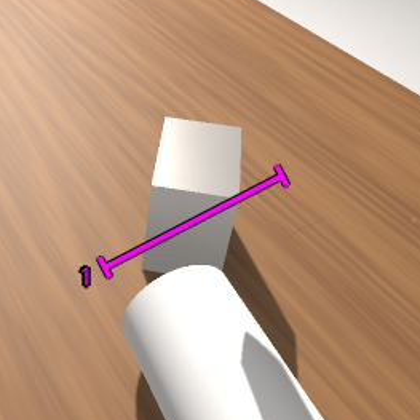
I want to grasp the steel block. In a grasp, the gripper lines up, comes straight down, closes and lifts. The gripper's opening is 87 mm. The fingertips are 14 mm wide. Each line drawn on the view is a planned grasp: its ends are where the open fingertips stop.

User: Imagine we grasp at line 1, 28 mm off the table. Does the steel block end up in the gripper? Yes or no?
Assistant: No
